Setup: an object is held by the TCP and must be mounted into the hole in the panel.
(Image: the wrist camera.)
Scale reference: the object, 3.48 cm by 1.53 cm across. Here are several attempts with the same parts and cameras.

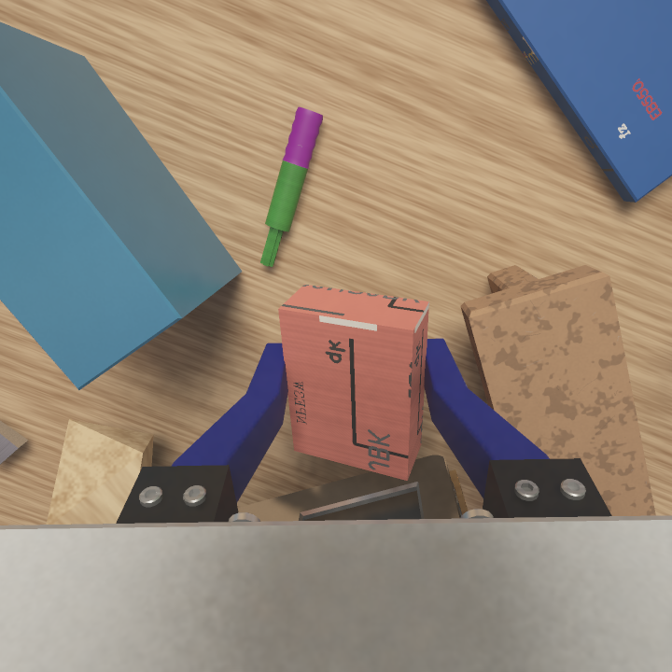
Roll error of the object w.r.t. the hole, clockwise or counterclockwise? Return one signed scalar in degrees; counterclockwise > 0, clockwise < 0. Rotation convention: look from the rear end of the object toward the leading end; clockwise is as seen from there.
-21.4

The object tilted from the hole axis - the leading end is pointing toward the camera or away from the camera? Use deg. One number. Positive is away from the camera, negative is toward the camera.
17.1

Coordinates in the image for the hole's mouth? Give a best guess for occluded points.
(357, 518)

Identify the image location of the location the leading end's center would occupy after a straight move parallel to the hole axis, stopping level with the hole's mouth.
(382, 512)

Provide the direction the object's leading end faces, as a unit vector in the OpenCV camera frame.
[0.04, 0.86, 0.51]

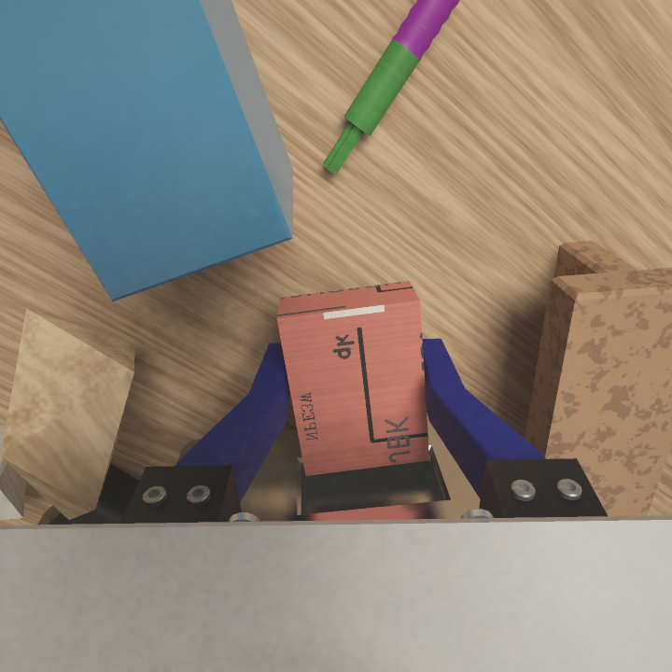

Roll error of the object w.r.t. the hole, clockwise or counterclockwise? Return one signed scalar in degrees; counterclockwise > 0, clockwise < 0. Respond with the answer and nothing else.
-1.3

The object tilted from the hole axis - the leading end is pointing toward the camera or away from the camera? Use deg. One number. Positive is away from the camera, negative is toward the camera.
-4.9

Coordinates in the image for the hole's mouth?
(369, 477)

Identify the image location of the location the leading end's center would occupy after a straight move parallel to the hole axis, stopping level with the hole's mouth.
(365, 464)

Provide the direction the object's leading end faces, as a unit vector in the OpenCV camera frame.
[0.12, 0.91, 0.41]

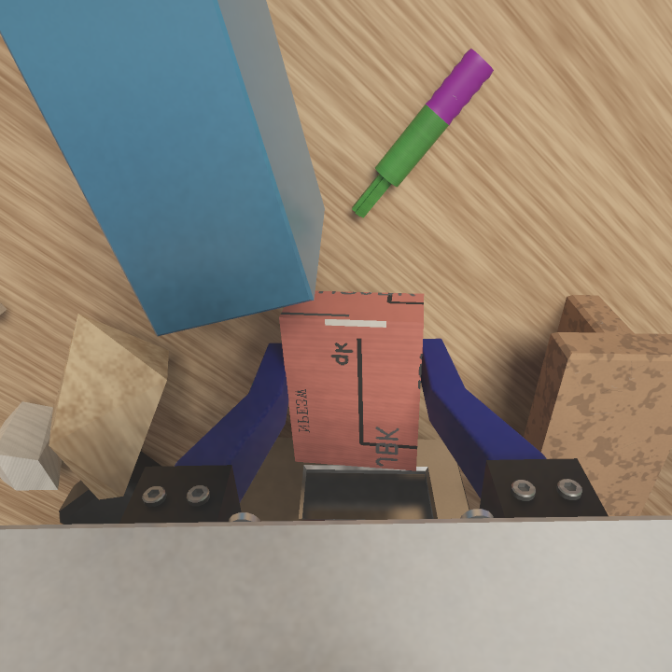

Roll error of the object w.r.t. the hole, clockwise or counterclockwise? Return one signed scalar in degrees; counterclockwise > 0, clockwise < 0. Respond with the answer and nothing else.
-7.5

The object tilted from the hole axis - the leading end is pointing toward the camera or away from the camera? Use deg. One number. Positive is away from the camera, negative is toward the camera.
-0.2

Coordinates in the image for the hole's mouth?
(366, 491)

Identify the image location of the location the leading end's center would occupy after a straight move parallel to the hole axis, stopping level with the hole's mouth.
(356, 490)

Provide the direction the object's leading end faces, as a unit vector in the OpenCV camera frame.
[0.04, 0.86, 0.51]

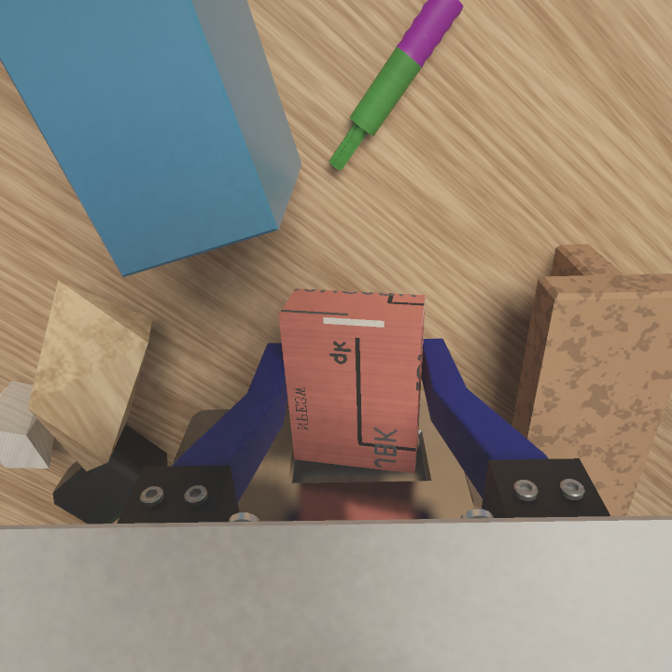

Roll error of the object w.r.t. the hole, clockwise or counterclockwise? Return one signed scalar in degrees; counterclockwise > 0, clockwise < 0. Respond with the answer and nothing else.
-10.7

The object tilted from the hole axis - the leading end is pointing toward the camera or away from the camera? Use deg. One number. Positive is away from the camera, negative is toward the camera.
0.0

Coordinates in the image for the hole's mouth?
(358, 455)

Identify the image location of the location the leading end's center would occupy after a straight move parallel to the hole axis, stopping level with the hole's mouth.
(358, 462)

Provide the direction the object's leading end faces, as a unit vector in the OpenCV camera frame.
[0.04, 0.87, 0.50]

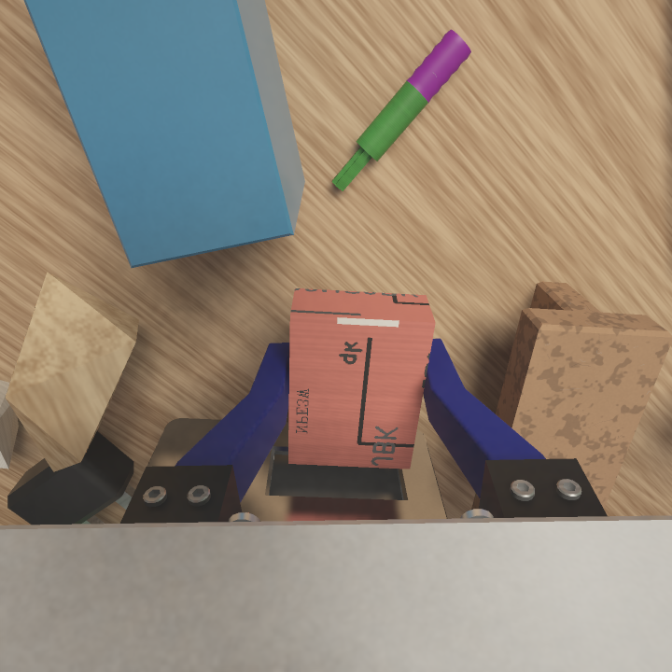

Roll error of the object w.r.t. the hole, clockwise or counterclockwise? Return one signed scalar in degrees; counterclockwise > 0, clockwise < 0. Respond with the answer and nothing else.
-1.0

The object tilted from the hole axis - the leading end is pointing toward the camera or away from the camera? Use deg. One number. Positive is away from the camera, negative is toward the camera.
3.5

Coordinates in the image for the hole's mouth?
(336, 471)

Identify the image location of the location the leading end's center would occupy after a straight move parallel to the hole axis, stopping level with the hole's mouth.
(346, 475)

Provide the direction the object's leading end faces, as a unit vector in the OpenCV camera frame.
[-0.06, 0.86, 0.50]

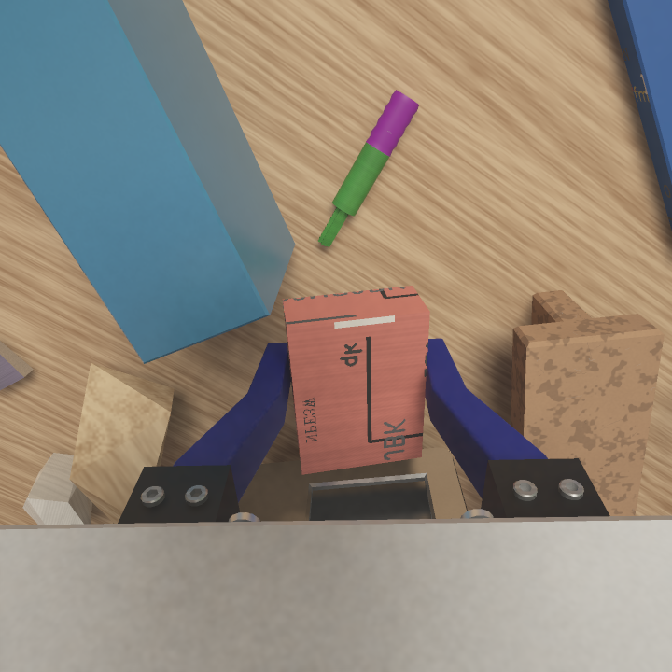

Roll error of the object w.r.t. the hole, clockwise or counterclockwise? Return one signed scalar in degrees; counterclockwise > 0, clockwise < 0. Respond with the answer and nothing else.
9.8

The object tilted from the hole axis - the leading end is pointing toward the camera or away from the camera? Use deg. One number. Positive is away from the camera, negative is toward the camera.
5.3

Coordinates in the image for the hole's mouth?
(368, 500)

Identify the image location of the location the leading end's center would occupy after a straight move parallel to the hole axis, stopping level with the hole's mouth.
(367, 516)

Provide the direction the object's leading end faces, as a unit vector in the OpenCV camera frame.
[0.04, 0.86, 0.51]

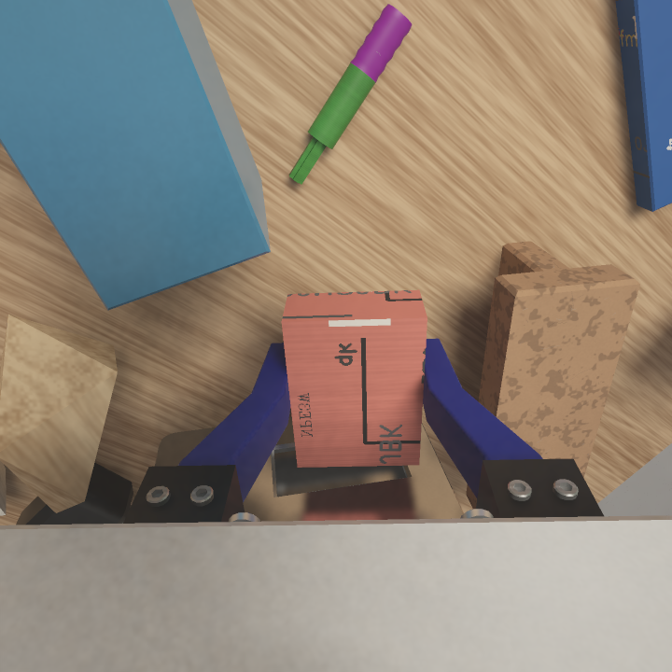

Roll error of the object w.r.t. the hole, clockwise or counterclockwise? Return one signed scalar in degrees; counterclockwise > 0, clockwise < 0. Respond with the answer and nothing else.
-9.9

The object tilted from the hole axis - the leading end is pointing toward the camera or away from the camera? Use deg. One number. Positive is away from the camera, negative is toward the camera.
0.0

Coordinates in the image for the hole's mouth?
(337, 460)

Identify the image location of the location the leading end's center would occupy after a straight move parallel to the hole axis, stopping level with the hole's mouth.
(358, 470)

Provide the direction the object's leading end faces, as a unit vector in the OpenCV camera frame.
[0.04, 0.86, 0.51]

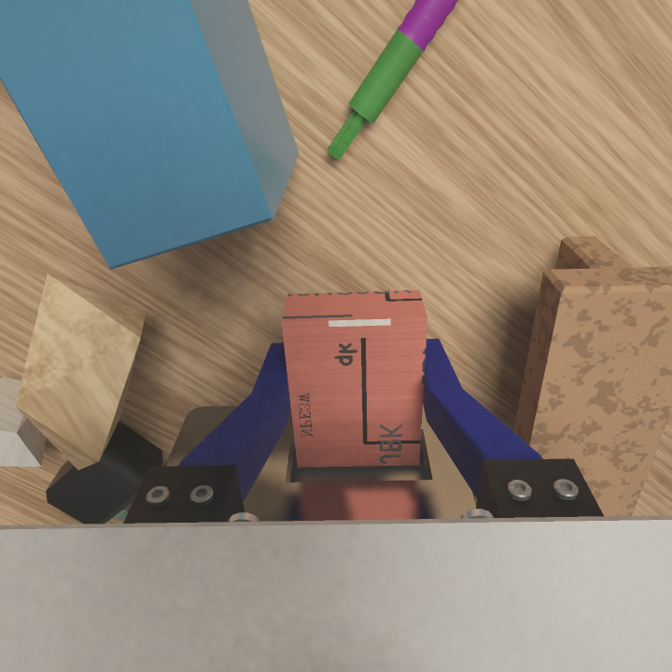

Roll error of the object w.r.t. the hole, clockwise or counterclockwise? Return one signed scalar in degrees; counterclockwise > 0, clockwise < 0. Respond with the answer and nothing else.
0.0

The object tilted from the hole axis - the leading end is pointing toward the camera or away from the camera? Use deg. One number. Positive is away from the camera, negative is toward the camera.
0.0

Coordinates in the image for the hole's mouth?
(357, 453)

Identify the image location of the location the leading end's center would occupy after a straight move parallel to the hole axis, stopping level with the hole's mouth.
(357, 453)

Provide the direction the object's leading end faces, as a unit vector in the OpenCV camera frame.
[0.04, 0.86, 0.51]
